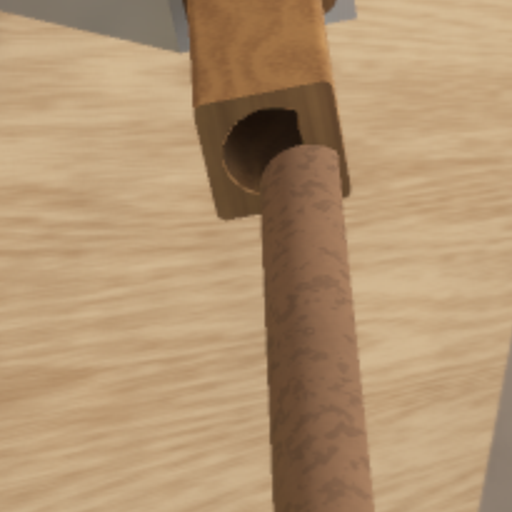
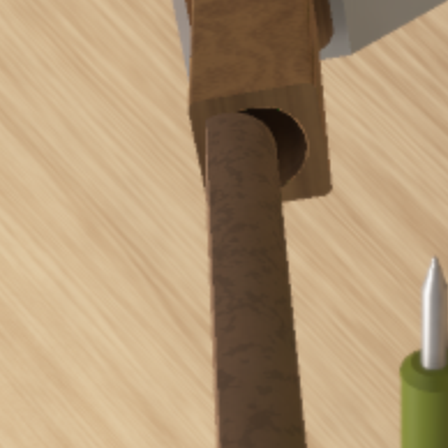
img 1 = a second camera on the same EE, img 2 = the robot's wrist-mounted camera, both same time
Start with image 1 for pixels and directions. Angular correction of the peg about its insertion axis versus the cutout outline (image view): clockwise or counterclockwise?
counterclockwise

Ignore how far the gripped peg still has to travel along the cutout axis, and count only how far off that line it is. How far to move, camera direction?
2.0 mm toward the camera.

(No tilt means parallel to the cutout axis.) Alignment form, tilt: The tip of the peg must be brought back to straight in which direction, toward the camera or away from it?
The tip must be brought back 3° toward the camera.

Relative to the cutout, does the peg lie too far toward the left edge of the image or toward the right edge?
It lies too far toward the right edge.

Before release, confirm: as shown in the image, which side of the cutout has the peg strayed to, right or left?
Right
